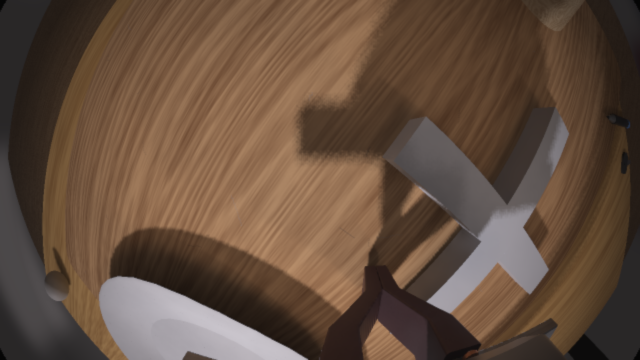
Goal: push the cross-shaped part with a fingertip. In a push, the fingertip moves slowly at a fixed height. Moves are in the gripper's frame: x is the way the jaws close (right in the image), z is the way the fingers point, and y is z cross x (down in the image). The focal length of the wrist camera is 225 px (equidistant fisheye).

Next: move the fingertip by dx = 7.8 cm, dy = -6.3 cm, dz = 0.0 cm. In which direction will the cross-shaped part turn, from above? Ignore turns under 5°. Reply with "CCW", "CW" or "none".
CW

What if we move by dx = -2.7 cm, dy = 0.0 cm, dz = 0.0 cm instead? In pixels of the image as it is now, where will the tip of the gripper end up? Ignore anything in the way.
[321, 282]

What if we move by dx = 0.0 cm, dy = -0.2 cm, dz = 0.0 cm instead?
[373, 279]

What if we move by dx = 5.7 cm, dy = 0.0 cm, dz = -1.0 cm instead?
[474, 280]
